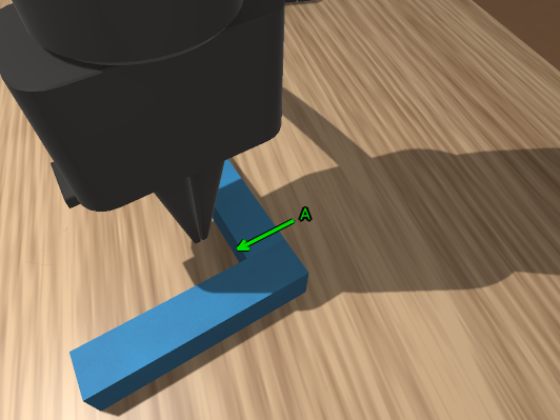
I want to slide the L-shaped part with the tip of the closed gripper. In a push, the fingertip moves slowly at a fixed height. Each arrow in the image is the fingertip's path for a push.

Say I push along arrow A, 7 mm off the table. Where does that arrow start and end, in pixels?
From (292, 221) to (238, 248)

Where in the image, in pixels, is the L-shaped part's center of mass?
(213, 256)

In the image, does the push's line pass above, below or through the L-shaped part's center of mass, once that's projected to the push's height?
Through it

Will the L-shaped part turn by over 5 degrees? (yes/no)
no
